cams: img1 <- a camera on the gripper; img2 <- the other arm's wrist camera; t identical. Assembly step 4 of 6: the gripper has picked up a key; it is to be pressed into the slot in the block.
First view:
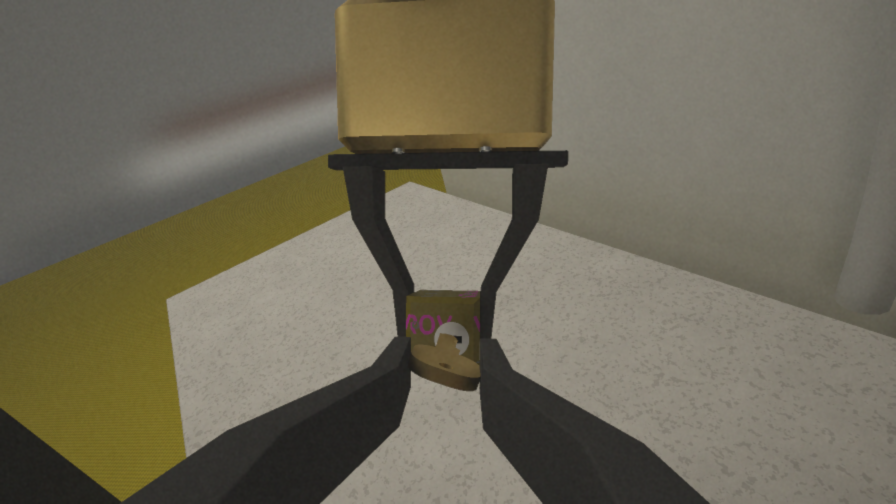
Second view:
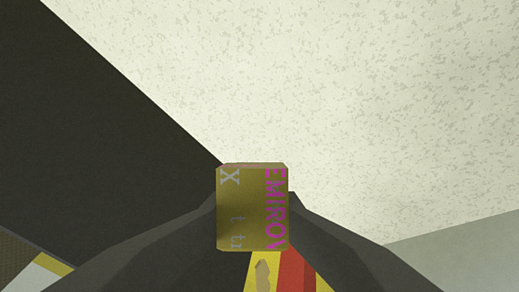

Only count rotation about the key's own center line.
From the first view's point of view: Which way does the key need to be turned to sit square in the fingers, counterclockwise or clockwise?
counterclockwise

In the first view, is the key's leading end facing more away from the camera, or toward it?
away
